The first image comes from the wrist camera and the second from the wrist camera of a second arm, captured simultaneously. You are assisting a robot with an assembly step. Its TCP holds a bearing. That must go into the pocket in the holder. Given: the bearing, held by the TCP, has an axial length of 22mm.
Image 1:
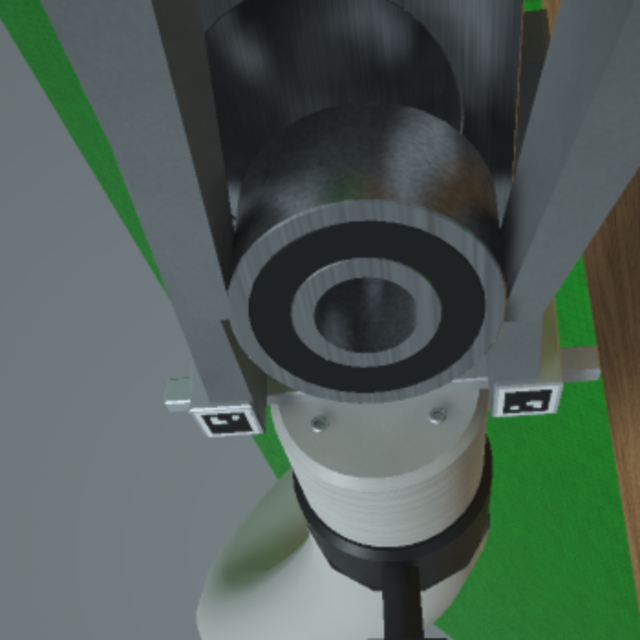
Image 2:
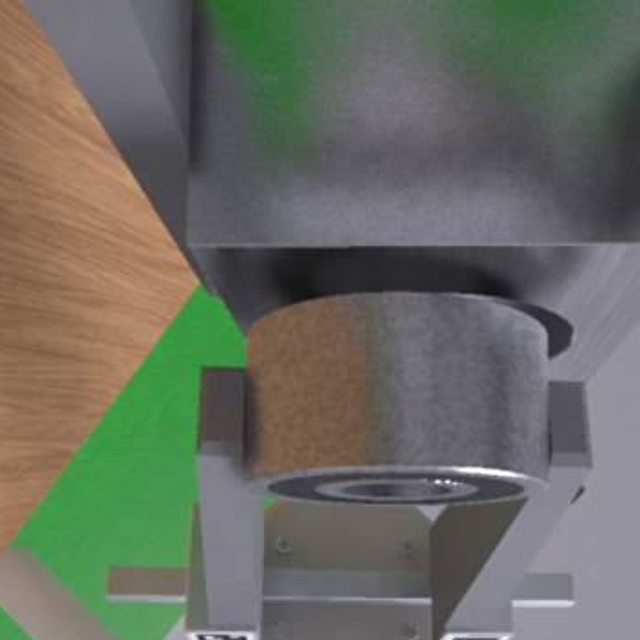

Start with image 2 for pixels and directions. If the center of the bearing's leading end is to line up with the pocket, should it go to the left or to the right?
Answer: right
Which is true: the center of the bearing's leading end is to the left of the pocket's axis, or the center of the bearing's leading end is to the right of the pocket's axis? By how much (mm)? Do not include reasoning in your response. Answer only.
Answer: left, 6.0 mm
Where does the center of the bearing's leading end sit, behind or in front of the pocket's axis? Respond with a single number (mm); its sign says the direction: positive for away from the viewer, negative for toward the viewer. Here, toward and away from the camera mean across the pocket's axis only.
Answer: -14.6
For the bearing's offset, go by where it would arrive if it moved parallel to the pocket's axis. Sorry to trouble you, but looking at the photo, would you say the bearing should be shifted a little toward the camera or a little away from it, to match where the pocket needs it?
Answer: away
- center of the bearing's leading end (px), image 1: (366, 223)
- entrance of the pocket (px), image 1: (319, 134)
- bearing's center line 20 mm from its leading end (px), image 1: (366, 308)
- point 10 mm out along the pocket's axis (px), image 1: (318, 175)
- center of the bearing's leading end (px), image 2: (396, 345)
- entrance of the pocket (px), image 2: (433, 343)
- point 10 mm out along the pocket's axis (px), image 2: (433, 402)
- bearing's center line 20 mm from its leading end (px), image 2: (395, 477)
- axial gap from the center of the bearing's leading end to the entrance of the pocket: 4.8 mm
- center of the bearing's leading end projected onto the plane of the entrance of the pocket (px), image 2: (396, 314)
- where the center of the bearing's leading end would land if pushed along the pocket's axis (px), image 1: (366, 204)
